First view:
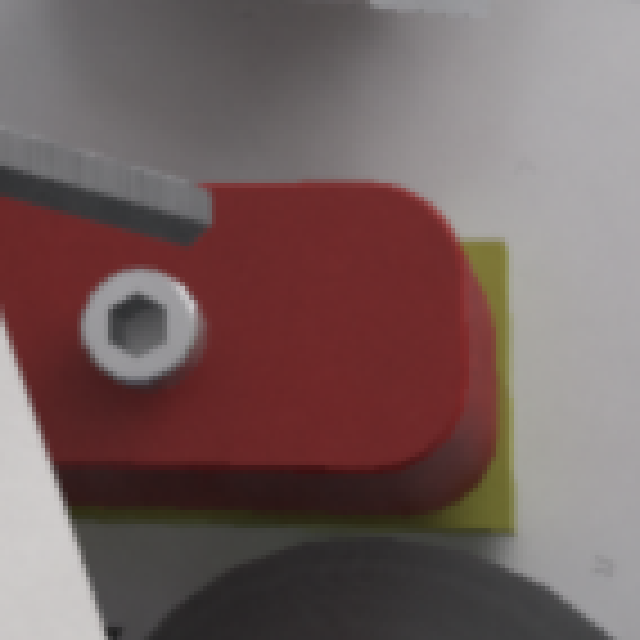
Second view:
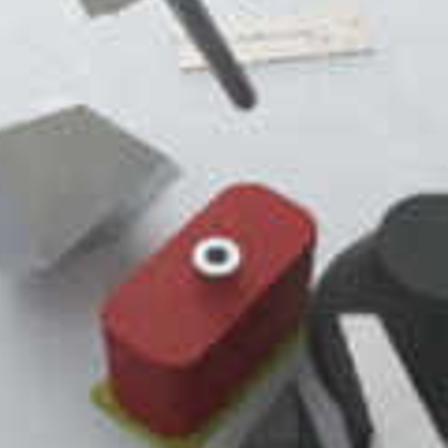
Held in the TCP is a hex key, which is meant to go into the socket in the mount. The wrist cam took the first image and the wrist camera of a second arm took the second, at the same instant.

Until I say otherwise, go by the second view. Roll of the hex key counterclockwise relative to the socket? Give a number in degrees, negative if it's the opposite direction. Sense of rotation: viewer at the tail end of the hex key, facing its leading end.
+4
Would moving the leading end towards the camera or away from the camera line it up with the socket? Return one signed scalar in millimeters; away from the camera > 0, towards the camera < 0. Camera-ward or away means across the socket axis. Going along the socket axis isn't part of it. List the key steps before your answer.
The second view: leading end at [246, 101], socket at [216, 255]
The first view: leading end at [189, 214], socket at [137, 324]
Let g be the gap along the axis, d the offset away from the second view's camera, and s the offset to the right in the second view
s ≈ 6.5 mm
In the second view it looks 35.8 mm out along the axis: 0.64 g + 0.77 d - 0.01 s = 35.8
In the first view it looks -10.3 mm across the axis (down is positive): -0.98 d + 0.2 s = -10.3
Solving: g = 41.8 mm, d = 11.8 mm
Final answer: -11.8
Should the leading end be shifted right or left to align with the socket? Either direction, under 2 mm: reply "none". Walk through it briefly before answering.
Leading end at [246, 101], socket at [216, 255]
Gap along the axis ≈ 42.0 mm
Pushed straight in, it lands at [242, 221]
Its miss has a component of 25.2 px right
Scale that way ≈ 3.9 px/mm
Offset = 25.2 / 3.9 = 6.5 mm
Final answer: Left
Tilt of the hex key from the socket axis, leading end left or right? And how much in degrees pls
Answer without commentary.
15 deg right
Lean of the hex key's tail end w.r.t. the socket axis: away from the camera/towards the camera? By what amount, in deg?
23 deg towards
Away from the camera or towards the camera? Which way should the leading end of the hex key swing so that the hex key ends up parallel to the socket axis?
Towards
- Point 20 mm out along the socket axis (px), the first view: [94, 286]
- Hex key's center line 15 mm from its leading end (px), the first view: [76, 182]
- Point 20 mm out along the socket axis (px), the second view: [217, 202]
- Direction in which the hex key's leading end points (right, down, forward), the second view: [0.33, 0.25, 0.91]
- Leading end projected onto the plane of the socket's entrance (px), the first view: [268, 306]
